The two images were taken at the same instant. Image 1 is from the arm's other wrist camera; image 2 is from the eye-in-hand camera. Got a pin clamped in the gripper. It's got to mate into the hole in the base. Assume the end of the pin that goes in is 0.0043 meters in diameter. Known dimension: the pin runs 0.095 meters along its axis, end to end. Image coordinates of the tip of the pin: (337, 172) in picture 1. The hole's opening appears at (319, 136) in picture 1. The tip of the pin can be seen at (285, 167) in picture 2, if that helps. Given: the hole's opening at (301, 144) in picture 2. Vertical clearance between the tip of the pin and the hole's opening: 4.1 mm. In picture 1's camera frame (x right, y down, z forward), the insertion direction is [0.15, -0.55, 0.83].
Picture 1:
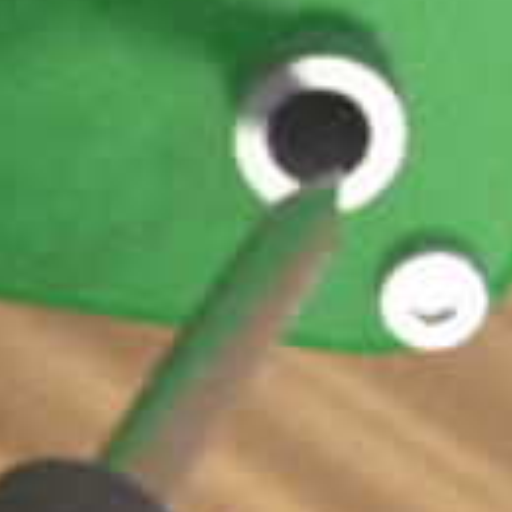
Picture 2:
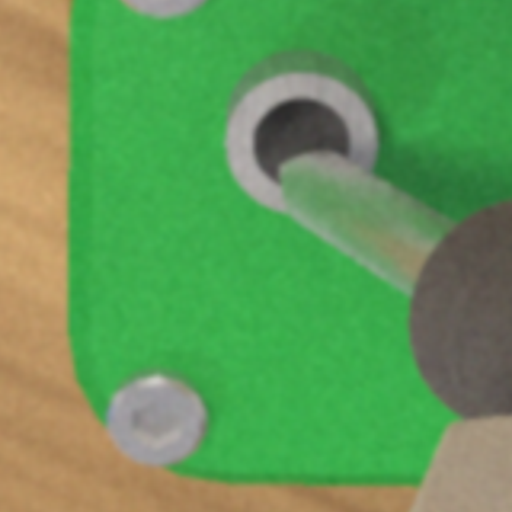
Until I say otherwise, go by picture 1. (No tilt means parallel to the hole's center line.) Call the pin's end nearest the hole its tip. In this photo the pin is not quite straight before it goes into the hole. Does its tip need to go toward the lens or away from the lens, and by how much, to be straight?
Away from the lens, 5.8°
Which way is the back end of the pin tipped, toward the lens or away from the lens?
Away from the lens
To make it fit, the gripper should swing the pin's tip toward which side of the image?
Left
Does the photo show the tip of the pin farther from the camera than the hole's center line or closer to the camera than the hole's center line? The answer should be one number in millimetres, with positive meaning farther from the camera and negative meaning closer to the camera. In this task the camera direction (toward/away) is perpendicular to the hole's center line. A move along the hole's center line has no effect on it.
0.3
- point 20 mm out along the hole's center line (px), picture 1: (319, 299)
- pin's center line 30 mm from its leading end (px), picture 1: (133, 480)
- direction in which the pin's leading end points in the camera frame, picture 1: [0.44, -0.60, 0.67]
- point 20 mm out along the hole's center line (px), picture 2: (303, 274)
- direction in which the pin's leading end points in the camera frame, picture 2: [-0.40, -0.20, 0.89]
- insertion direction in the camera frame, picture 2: [-0.11, -0.36, 0.93]
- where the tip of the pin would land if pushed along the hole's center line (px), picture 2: (285, 142)
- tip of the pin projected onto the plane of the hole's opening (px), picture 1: (337, 140)
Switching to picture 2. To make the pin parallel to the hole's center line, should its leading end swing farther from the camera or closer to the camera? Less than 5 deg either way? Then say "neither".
closer
